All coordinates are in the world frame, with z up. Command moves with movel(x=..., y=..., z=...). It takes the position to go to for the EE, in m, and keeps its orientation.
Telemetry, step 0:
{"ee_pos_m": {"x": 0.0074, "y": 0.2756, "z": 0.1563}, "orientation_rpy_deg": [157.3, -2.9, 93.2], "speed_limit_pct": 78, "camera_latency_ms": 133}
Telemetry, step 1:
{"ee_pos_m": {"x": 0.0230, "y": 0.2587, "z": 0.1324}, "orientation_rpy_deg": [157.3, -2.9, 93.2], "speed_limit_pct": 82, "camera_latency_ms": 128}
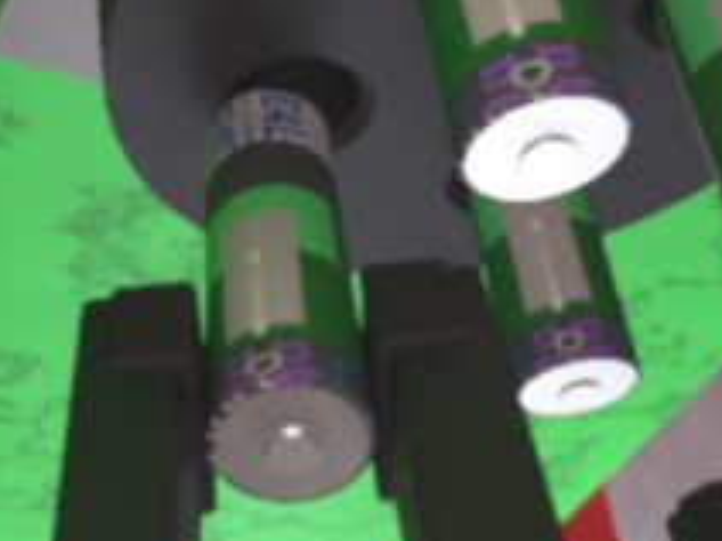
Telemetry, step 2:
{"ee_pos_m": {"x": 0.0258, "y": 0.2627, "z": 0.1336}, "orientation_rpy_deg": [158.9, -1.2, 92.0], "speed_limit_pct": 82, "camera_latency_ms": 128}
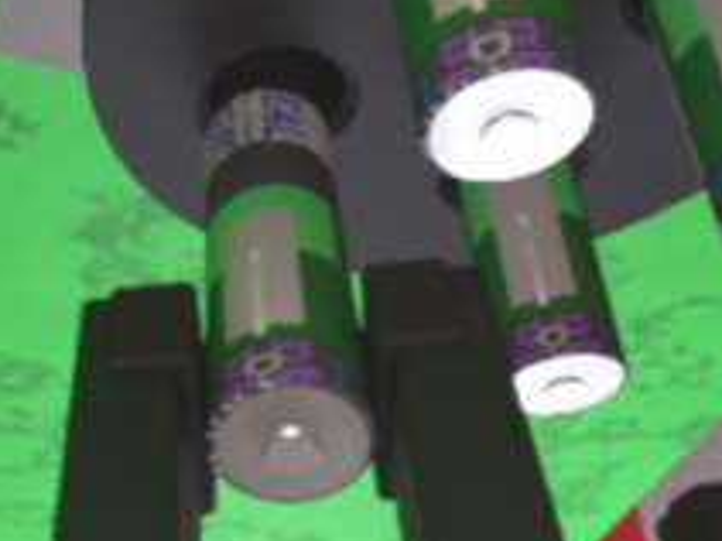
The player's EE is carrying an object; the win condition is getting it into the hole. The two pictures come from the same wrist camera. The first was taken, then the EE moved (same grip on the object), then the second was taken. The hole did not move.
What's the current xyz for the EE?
{"x": 0.0258, "y": 0.2627, "z": 0.1336}
